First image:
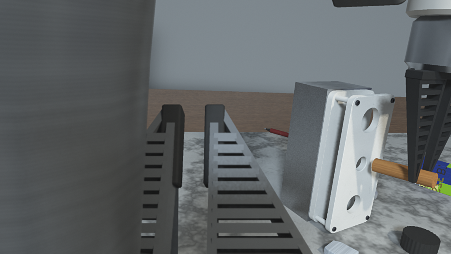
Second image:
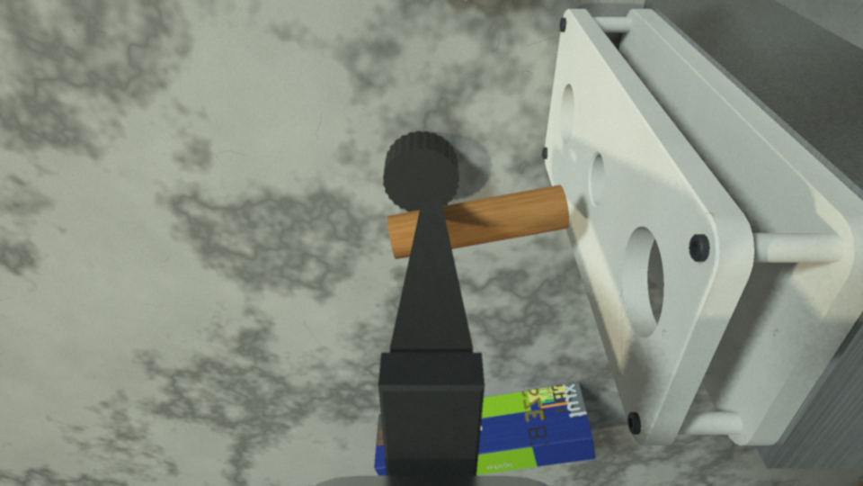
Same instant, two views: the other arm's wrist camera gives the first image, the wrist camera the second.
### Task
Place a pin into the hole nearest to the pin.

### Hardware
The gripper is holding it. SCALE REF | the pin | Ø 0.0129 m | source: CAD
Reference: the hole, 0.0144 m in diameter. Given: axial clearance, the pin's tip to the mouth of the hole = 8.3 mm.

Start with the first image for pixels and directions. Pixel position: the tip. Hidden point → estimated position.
(375, 164)
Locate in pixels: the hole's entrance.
(361, 164)
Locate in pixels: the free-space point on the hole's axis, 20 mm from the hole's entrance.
(380, 172)
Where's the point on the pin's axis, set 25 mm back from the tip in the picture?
(402, 172)
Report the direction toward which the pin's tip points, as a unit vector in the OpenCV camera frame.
[-0.64, -0.18, 0.75]
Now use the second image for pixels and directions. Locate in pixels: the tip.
(563, 206)
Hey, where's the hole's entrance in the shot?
(596, 179)
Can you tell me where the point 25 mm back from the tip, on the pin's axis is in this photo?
(477, 222)
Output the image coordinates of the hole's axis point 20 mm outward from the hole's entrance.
(525, 179)
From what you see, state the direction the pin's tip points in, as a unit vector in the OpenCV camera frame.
[0.98, -0.18, -0.03]
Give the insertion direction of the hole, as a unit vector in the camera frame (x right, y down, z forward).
[1.00, 0.00, 0.00]
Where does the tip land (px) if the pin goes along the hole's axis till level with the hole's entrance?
(592, 206)
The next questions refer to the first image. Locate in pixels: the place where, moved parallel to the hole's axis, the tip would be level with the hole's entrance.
(367, 161)
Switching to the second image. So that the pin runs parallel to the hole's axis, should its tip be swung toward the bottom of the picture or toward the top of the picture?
down
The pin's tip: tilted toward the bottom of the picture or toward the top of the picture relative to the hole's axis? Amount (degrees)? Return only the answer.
10.3 degrees up
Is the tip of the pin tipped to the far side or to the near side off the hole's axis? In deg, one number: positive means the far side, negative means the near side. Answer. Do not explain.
-1.0
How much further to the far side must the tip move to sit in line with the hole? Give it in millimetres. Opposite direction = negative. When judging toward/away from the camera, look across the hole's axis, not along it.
-3.3
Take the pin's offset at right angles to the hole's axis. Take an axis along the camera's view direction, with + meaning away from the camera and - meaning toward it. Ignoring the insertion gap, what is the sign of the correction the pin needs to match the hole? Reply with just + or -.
-
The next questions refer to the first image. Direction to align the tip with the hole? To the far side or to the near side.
near side
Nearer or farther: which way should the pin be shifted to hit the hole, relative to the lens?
Nearer
